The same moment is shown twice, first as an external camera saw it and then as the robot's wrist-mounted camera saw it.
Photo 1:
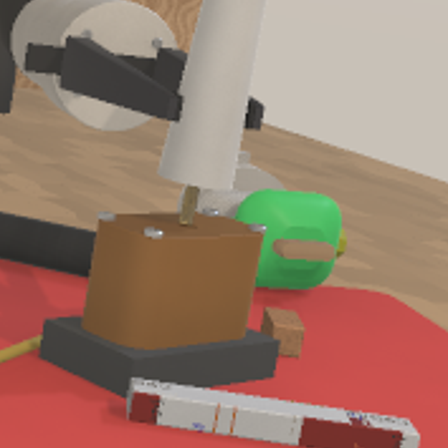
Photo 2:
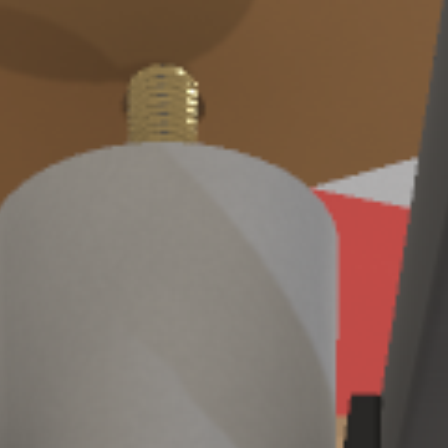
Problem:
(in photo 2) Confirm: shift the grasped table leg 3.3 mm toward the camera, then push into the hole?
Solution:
No. That move goes the wrong way. Tilt the grasped table leg's rear end 2.8° left, pivoting on its leading end. Shift the grasped table leg 3.3 mm away from the camera. Then guide it straight in.
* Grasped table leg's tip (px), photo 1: [185, 222]
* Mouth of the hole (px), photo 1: [187, 225]
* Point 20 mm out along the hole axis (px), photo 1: [196, 175]
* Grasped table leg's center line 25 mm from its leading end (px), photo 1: [198, 161]
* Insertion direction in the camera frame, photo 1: [-0.14, 0.97, 0.20]
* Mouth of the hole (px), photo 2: [162, 107]
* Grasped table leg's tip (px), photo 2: [162, 85]
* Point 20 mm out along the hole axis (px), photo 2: [151, 302]
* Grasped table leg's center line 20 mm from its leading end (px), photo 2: [162, 283]
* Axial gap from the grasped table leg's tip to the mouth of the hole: 0.3 mm
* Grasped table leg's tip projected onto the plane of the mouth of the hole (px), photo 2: [162, 83]
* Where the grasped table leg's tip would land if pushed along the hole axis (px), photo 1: [185, 223]

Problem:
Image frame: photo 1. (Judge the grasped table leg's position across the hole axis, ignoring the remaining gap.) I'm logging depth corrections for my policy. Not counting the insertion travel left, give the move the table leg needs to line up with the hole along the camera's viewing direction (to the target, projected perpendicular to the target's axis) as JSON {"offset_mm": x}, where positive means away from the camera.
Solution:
{"offset_mm": -3.0}

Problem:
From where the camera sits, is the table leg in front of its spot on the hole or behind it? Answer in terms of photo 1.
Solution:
behind

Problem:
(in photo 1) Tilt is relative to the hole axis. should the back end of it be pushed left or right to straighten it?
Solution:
left
